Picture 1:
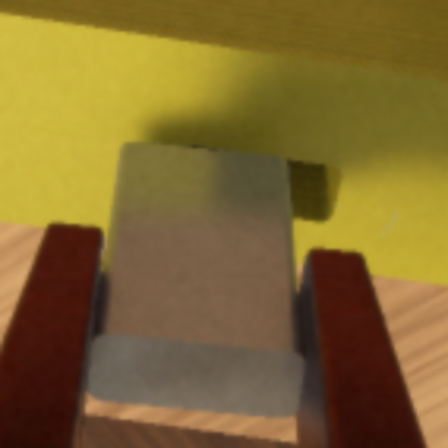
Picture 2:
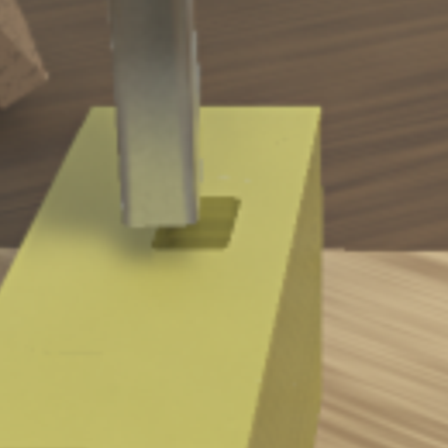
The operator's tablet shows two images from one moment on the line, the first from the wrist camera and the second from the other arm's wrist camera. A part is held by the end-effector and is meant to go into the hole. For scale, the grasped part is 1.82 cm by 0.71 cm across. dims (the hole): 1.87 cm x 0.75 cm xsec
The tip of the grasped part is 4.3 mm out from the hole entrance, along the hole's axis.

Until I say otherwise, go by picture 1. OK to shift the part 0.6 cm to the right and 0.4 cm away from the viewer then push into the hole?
No. Turn the part 3.1° clockwise, as seen from its back end. Then make that move, and guide it straight in.
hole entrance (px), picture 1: [255, 184]
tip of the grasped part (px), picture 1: [201, 177]
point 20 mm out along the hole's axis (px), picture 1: [259, 294]
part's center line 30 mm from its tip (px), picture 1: [196, 351]
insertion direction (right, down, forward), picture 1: [0.02, -0.41, 0.91]
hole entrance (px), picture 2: [197, 222]
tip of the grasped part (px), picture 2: [163, 198]
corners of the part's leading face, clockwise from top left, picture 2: [132, 174], [203, 171], [196, 224], [121, 227]
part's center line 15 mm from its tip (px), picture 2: [154, 46]
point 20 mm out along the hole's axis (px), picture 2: [192, 23]
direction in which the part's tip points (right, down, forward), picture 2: [0.04, 0.93, 0.36]
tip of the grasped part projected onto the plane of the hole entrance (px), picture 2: [165, 241]
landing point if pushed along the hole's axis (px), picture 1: [202, 156]

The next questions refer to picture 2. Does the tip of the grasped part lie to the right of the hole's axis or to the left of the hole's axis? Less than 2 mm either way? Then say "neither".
left
